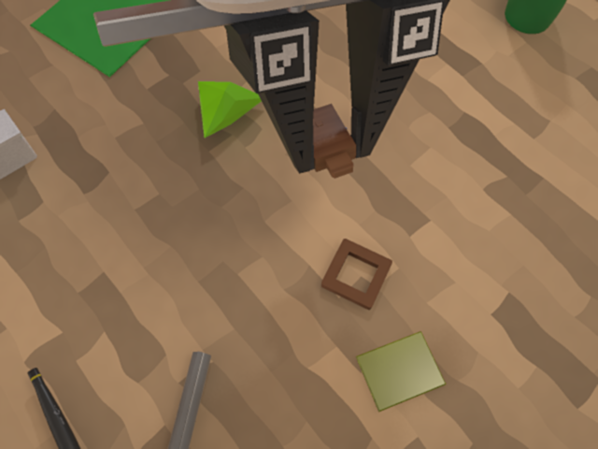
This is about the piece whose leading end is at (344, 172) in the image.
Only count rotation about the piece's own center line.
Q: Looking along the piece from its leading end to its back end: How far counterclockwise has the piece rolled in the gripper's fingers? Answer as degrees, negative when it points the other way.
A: 7
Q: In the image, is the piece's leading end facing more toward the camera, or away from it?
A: toward
